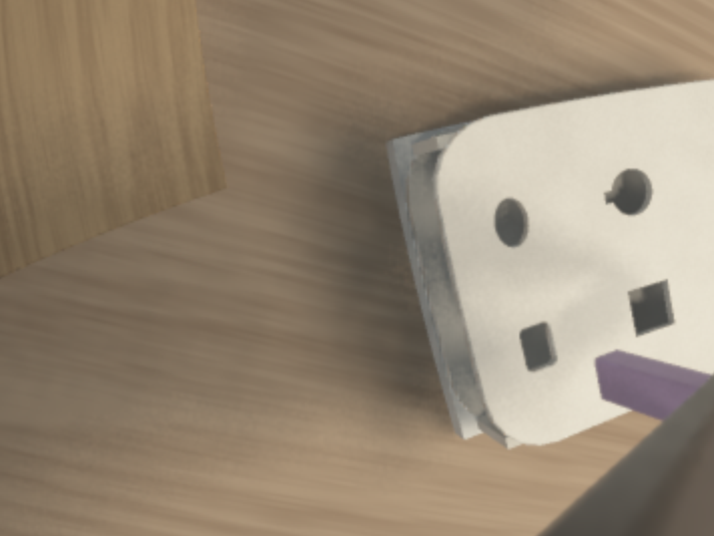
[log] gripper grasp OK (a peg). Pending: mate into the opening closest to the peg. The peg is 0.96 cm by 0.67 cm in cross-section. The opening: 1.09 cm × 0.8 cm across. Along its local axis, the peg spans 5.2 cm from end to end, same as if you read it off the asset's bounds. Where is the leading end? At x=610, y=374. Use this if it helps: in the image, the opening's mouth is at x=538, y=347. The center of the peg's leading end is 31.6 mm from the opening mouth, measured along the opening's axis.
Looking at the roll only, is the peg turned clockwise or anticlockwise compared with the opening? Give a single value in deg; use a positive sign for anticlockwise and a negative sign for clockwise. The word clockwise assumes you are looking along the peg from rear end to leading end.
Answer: -0.9
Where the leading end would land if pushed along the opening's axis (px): x=548, y=351
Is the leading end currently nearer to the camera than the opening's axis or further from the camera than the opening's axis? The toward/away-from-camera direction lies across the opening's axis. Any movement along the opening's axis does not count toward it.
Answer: Further
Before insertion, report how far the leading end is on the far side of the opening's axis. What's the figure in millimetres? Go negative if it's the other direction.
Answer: 3.1
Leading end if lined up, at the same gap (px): x=599, y=369
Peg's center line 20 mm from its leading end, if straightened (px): x=661, y=393
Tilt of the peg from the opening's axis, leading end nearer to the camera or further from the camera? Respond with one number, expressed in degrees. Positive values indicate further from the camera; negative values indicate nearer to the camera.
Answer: -4.7
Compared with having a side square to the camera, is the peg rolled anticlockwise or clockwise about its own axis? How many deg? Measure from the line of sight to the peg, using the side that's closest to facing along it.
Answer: Anticlockwise, 33.0 degrees
